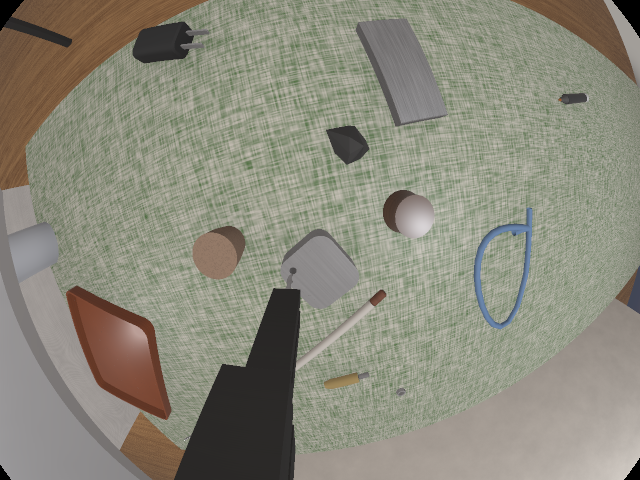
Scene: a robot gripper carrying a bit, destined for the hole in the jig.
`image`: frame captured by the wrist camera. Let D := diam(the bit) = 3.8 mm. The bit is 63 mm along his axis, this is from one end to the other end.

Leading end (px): [290, 276]
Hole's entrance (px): [293, 270]
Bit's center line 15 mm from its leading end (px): [289, 287]
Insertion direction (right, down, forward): [-0.04, -0.30, 0.95]
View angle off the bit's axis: 27 degrees
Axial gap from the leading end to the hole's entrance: 10.7 mm
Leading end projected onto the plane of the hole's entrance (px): [291, 269]
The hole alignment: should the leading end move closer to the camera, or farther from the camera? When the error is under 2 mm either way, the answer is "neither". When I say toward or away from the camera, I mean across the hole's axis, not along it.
neither
